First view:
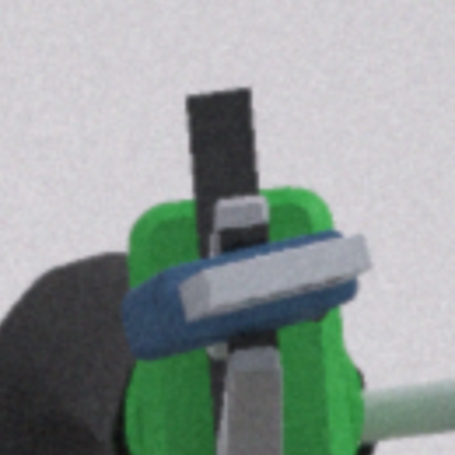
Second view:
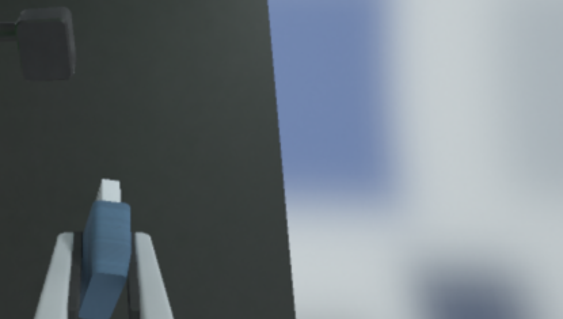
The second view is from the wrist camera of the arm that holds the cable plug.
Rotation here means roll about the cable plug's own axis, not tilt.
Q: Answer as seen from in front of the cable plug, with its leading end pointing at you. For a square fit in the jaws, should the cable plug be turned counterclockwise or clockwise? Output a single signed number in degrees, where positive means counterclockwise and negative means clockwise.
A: -11
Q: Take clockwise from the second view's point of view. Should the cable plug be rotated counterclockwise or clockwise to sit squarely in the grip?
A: Counterclockwise
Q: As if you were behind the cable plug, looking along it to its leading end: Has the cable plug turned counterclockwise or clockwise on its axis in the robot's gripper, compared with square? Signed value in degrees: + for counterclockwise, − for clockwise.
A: -11
